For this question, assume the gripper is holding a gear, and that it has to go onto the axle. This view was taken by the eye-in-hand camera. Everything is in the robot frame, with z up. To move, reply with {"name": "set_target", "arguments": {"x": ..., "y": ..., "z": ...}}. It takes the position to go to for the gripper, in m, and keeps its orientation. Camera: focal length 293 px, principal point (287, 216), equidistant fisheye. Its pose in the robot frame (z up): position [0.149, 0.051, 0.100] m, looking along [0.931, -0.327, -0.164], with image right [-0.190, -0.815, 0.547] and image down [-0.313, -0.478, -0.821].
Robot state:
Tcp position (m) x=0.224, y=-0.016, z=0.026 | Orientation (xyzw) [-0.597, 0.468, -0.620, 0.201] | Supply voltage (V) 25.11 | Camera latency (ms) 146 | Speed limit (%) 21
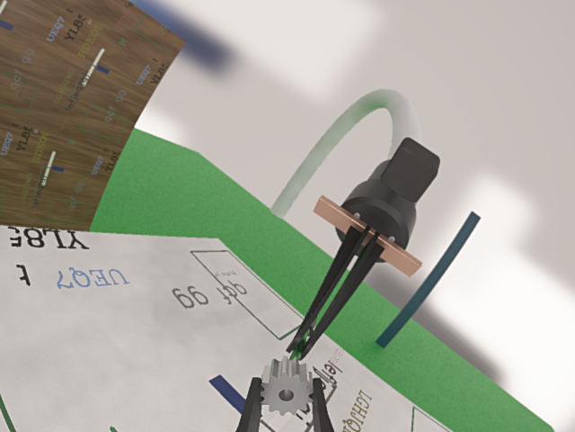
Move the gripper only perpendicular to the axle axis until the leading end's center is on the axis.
{"name": "set_target", "arguments": {"x": 0.224, "y": -0.016, "z": 0.024}}
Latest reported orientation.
[-0.597, 0.468, -0.620, 0.201]
